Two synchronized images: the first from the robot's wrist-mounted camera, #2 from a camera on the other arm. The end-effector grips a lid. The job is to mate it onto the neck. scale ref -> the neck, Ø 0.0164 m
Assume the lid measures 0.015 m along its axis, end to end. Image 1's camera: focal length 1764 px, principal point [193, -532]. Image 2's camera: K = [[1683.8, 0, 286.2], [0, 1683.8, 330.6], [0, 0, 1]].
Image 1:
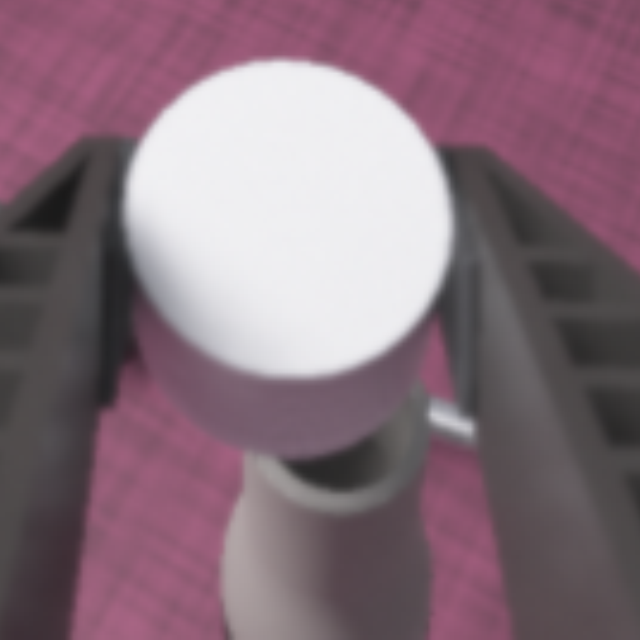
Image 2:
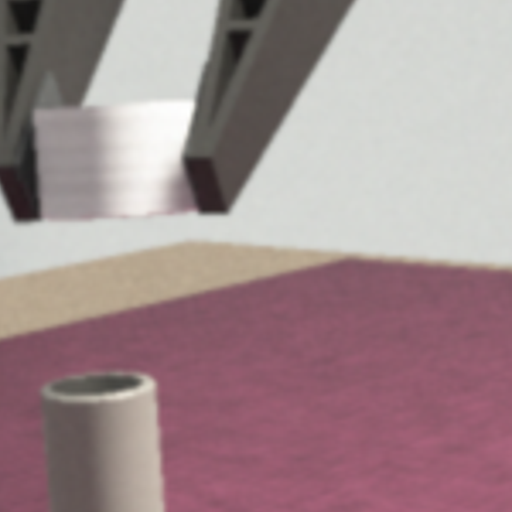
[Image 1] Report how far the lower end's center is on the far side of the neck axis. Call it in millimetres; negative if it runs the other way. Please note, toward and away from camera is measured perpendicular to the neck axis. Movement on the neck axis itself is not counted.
-3.0
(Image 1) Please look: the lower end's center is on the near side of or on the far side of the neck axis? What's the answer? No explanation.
near side
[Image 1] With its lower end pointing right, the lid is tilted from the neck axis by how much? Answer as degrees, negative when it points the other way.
-1
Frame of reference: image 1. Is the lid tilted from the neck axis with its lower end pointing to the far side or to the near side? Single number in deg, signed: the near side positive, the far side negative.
-4
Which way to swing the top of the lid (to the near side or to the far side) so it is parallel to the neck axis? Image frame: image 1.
far side
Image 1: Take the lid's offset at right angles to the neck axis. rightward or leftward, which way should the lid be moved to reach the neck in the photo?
rightward
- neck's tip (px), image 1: [336, 410]
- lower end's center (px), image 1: [282, 299]
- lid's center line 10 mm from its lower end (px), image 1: [285, 240]
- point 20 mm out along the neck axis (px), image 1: [342, 294]
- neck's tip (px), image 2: [97, 385]
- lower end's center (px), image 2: [123, 213]
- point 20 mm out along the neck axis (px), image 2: [86, 246]
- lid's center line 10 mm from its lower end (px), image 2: [119, 142]
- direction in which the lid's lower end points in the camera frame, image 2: [0.05, 0.99, 0.13]
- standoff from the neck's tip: 24.2 mm
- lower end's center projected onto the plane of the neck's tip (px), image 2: [135, 380]
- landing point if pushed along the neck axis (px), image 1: [280, 441]
